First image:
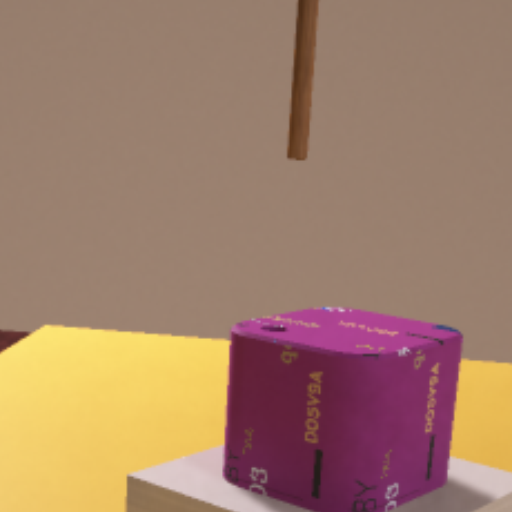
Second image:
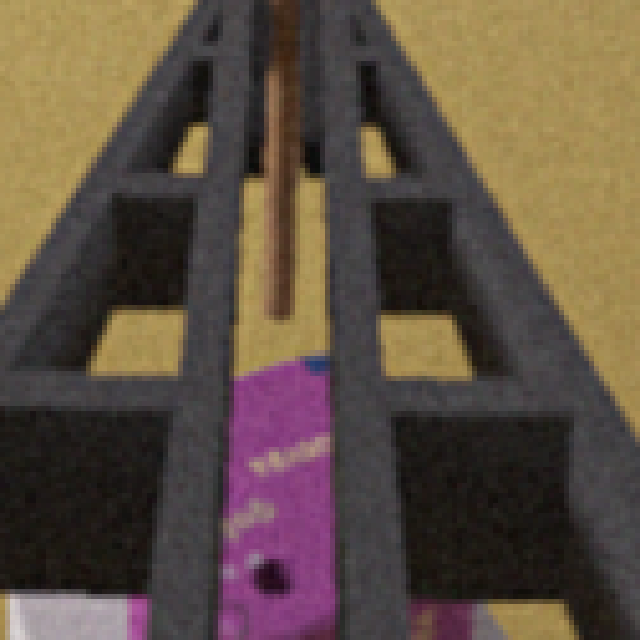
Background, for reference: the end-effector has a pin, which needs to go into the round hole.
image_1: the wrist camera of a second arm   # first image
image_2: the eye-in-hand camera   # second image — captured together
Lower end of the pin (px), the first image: (297, 159)
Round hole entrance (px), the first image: (274, 328)
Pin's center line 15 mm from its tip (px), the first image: (302, 81)
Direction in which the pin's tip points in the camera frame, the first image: [-0.04, 0.95, 0.30]
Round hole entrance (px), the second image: (274, 577)
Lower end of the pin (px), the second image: (278, 312)
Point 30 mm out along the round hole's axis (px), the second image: (277, 361)
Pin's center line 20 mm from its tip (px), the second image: (282, 161)
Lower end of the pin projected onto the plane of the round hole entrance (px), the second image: (274, 560)
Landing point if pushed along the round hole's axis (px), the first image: (285, 328)
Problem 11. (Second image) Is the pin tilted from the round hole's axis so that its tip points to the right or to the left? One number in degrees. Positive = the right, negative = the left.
-0.7
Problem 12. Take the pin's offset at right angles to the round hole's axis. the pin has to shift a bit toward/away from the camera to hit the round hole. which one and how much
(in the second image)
toward, 2.6 mm
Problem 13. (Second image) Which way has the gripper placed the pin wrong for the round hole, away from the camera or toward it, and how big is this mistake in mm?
Away from the camera, 2.6 mm.
